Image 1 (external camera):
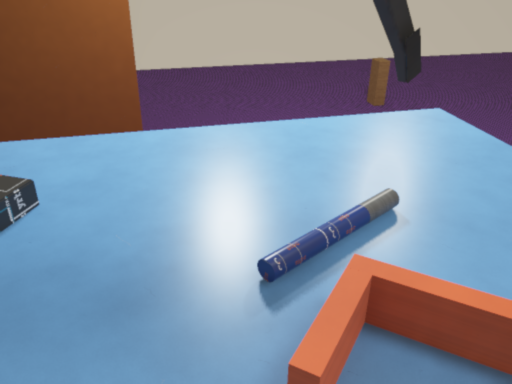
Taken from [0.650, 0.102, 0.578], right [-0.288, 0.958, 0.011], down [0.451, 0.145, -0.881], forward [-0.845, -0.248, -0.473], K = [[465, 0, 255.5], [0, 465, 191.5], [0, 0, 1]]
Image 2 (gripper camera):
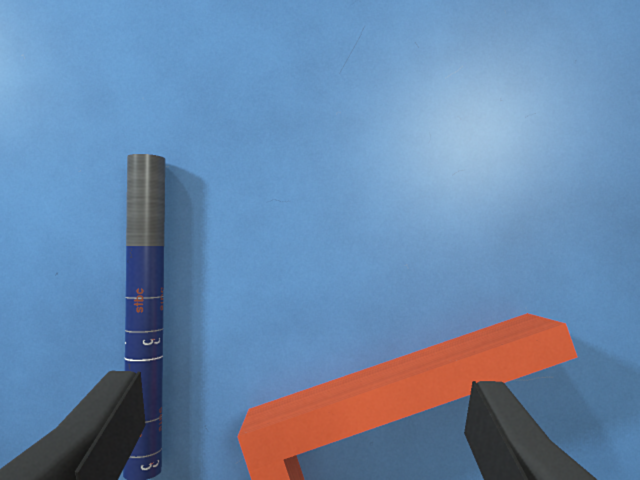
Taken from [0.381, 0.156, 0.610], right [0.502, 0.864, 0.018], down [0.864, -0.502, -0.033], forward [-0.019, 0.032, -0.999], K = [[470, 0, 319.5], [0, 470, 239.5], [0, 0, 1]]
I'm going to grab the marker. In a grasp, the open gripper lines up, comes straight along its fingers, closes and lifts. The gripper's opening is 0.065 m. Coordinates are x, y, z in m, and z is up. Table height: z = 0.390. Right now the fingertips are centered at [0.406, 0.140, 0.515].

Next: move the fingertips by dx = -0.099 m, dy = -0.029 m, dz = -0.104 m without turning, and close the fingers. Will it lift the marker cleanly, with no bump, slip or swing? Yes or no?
No

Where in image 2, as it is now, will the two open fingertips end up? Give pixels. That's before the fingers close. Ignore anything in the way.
[55, 155] and [210, 160]
